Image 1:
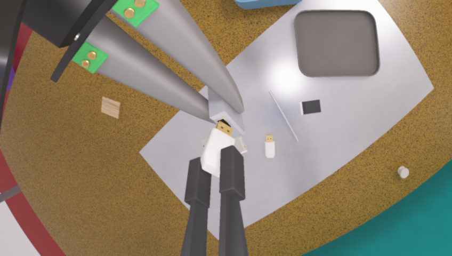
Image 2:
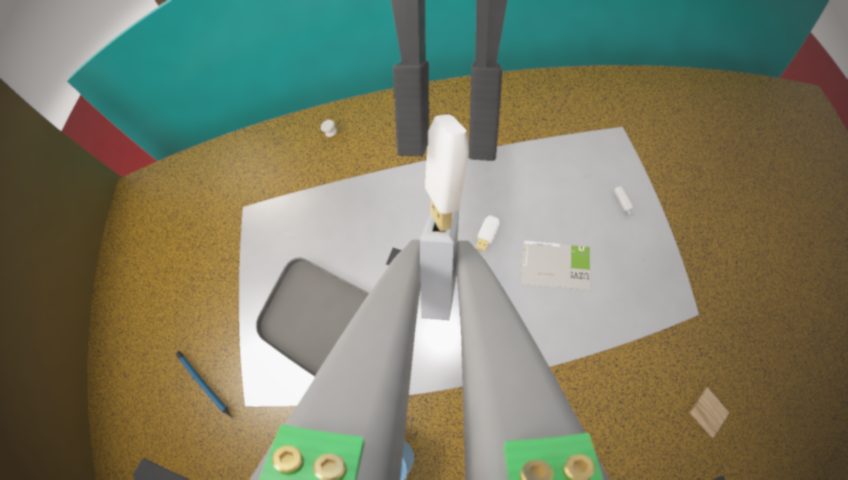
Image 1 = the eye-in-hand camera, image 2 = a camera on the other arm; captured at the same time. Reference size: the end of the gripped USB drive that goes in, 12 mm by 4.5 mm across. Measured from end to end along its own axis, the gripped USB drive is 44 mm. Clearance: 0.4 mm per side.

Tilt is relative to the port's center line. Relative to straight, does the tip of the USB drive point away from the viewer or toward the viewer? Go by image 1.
away
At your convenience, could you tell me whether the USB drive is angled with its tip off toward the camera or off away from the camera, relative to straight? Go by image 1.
Away
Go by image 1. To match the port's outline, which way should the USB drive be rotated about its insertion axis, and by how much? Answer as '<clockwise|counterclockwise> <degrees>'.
clockwise 29.4
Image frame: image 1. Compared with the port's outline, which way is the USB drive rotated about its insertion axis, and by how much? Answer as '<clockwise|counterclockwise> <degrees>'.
counterclockwise 29.4
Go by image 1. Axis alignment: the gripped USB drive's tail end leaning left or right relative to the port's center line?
Left
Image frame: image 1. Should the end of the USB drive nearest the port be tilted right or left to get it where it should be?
left
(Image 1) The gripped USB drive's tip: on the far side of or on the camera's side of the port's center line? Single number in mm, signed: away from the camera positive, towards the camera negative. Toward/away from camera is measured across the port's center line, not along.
0
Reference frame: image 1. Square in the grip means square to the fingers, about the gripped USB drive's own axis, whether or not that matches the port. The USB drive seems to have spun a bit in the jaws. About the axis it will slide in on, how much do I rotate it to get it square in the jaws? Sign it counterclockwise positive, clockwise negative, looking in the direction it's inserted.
-28.7°
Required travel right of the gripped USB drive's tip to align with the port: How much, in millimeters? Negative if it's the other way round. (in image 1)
0
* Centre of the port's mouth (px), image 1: (224, 124)
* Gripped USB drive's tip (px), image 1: (224, 126)
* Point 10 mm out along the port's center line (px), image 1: (225, 134)
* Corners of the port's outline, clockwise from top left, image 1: (217, 121), (223, 118), (231, 126), (225, 129)
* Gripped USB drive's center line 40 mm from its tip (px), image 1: (214, 166)
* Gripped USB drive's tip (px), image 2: (440, 220)
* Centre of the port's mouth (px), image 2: (440, 225)
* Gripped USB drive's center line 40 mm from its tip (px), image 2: (449, 133)
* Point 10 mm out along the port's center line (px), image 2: (440, 202)
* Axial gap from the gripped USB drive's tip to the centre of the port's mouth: 2 mm
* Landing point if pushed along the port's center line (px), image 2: (440, 225)
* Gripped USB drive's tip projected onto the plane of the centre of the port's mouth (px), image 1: (224, 124)
